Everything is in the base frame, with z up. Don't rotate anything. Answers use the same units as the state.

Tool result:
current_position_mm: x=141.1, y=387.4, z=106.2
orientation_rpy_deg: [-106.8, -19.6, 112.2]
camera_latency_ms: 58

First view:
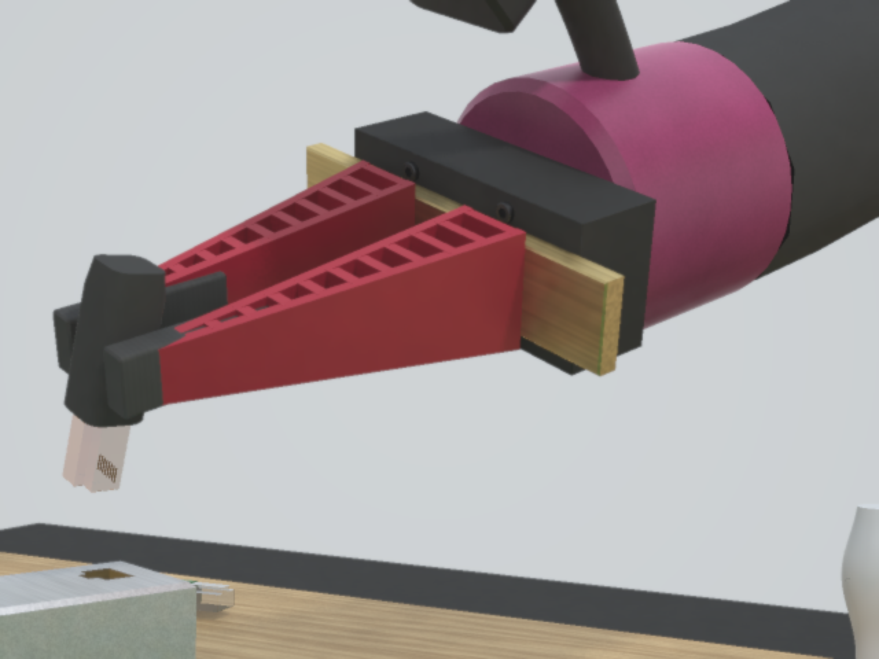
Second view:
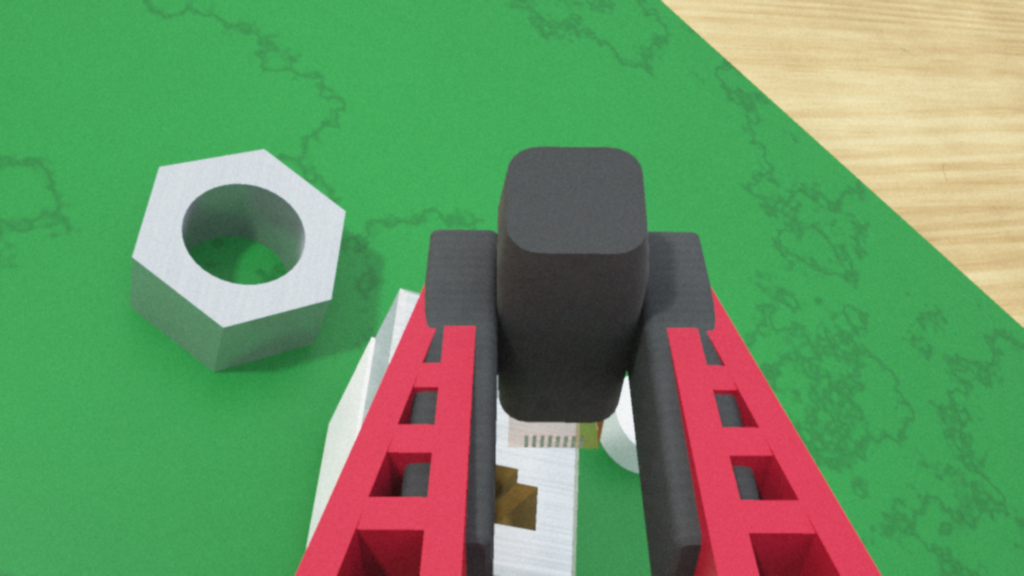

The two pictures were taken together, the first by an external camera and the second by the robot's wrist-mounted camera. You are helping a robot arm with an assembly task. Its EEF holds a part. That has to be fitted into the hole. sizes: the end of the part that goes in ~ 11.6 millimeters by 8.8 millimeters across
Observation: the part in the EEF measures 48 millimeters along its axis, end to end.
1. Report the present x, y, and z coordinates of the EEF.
x=141.1, y=387.4, z=106.2

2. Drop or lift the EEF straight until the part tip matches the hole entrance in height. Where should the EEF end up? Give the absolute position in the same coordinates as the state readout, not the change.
x=141.1, y=387.4, z=85.8
